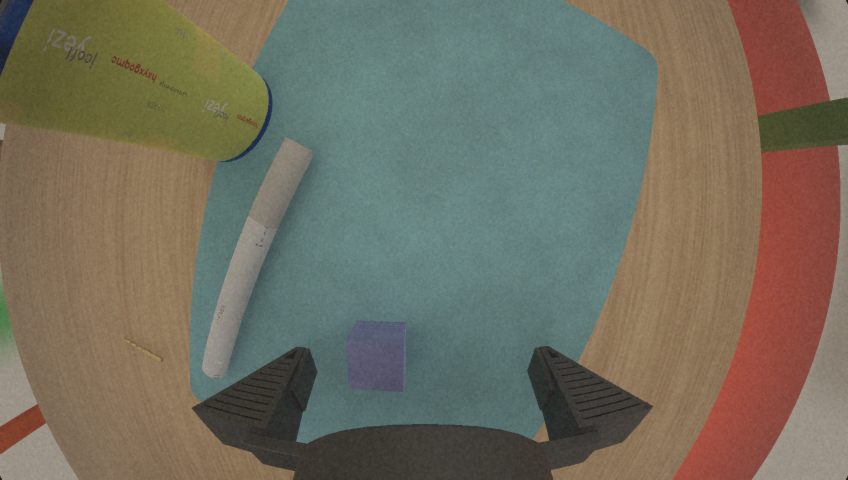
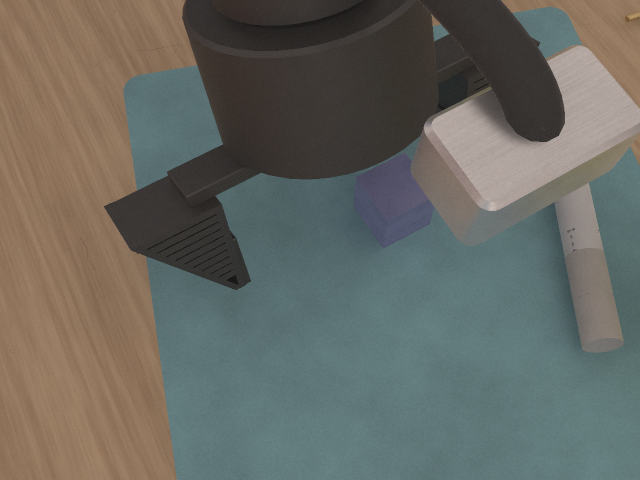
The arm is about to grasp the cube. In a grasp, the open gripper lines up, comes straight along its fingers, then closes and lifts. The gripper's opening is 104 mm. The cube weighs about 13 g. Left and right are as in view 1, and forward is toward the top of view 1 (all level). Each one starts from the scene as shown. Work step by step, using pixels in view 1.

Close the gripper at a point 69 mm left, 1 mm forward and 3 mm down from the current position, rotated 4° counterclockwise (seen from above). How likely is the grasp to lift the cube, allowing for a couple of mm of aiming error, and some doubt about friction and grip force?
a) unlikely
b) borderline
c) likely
Open fingertips: (209, 346) and (385, 353)
Their height above the table: 11 mm
Way in: a finger hits the cube at (401, 391).
Answer: a

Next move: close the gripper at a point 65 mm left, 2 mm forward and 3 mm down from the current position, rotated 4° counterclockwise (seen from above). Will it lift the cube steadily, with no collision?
Open fingertips: (214, 344) and (394, 350)
Their height above the table: 11 mm
Way in: a finger hits the cube at (403, 388).
Answer: No

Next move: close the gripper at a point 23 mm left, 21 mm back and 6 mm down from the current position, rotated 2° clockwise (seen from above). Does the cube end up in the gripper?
Open fingertips: (283, 381) and (479, 395)
Their height above the table: 9 mm
Way in: clear.
Between the pads: nothing. They close 5 mm to the side of it.
Answer: No.

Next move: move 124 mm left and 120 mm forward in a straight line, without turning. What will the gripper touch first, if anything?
Path of the gripper's tip: (422, 364) to (189, 122)
Height above the table: 15 mm to 15 mm
After 45 mm, a finger hits the marker at (238, 297).
Answer: The marker

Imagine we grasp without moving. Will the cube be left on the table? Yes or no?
Open fingertips: (314, 360) and (530, 359)
Their height above the table: 15 mm
Way in: clear.
The fingers overlap it by 12 mm from their tips.
Width at the pads: 24 mm
Once gripped, the pads press on it head-on.
Weight: about 13 g
Center of mass: (378, 354)
The pads can hold that.
Answer: No

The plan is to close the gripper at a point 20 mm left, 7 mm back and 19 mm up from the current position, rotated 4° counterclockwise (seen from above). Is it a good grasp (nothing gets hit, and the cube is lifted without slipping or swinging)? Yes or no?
Open fingertips: (265, 393) and (499, 391)
Their height above the table: 34 mm
Way in: clear.
Between the pads: nothing. They close 8 mm short of it.
Answer: No
